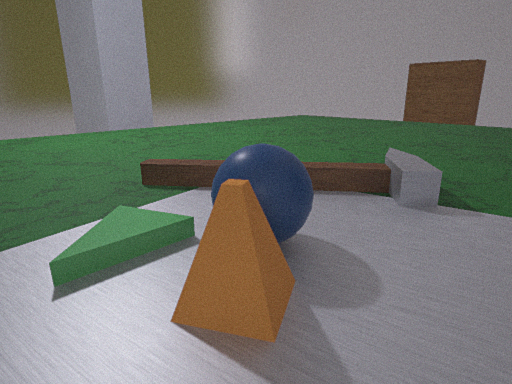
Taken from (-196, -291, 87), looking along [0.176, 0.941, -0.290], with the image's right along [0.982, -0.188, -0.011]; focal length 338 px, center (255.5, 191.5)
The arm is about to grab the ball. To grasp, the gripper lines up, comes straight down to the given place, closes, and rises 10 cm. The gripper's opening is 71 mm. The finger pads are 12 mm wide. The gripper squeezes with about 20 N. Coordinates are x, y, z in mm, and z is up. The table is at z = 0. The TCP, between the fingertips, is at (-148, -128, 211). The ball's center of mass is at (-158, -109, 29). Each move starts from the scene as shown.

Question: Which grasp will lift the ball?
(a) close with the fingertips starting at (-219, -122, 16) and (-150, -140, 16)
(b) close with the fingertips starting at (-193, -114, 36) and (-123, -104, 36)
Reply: (b)

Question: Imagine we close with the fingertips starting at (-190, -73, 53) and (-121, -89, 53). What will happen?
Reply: The fingers miss it, and close on air.

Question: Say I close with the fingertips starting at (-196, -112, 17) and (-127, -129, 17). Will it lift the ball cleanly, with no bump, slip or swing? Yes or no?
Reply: Yes

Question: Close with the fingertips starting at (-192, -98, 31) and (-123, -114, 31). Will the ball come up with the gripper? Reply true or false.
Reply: true

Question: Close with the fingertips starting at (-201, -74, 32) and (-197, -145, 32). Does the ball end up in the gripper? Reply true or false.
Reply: false

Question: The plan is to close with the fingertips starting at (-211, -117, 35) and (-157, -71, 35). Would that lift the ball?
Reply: No

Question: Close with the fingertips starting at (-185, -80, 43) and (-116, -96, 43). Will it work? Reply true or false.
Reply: false

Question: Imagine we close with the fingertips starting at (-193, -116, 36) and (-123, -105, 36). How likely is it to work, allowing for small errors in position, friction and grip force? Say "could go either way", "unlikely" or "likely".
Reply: likely

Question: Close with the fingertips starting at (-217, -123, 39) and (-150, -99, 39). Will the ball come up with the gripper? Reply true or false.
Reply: false

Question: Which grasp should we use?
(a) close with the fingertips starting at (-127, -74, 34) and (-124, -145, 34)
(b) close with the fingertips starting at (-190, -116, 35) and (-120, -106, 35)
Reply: (b)
